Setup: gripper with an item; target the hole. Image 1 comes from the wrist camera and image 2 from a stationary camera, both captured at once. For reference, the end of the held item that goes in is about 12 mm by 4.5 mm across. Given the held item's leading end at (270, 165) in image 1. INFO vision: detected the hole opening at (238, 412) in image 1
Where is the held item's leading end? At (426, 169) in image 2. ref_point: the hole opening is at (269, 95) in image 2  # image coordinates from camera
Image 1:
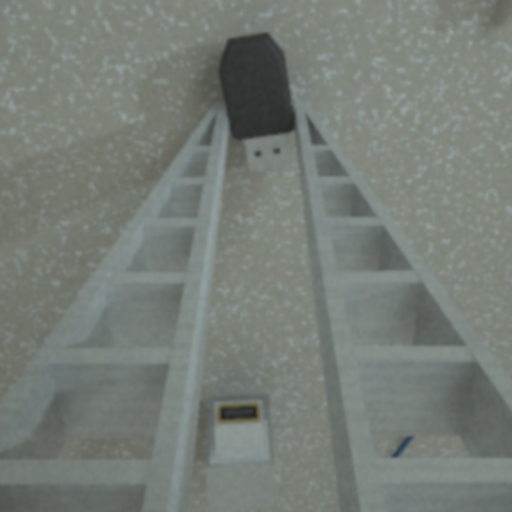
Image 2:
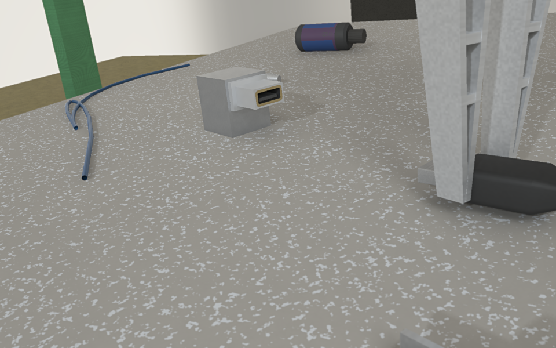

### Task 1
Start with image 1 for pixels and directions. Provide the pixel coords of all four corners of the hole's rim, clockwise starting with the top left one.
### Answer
(220, 407), (256, 405), (257, 418), (220, 420)
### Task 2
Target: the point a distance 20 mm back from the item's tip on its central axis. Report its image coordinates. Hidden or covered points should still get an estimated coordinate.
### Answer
(259, 102)
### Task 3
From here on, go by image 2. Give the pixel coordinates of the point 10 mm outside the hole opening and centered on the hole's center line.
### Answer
(284, 98)
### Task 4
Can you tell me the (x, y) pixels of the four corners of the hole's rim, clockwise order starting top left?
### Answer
(257, 93), (279, 87), (280, 98), (258, 104)
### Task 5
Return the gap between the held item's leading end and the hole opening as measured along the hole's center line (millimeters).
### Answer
88
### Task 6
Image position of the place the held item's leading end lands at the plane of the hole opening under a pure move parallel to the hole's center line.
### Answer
(251, 125)
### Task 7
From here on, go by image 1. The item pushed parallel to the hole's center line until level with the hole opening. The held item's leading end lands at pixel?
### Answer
(270, 383)
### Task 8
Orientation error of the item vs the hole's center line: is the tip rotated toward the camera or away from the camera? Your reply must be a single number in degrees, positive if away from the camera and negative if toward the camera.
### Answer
1
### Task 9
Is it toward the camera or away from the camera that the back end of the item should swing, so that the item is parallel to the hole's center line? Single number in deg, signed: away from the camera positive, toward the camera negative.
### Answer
1
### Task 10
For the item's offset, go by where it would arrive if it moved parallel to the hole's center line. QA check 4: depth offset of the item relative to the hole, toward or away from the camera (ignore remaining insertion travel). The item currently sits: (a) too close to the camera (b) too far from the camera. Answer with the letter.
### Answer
b
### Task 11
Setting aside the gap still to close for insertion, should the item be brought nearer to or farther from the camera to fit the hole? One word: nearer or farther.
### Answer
nearer
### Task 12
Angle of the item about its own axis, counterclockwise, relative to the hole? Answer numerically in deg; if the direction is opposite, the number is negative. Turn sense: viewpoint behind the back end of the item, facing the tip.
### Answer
-3
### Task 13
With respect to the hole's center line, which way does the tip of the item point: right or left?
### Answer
Right
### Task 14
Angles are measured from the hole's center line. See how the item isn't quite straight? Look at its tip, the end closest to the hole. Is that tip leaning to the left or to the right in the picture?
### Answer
Right
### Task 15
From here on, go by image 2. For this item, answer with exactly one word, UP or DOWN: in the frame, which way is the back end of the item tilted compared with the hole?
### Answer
UP
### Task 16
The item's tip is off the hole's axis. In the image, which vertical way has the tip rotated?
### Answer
Down
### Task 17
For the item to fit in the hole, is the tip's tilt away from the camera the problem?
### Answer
No
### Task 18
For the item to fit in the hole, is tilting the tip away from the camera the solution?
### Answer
Yes
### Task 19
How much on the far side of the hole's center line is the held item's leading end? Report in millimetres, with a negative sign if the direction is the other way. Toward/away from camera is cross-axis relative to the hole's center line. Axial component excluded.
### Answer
-6
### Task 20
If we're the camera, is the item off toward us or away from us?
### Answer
toward us
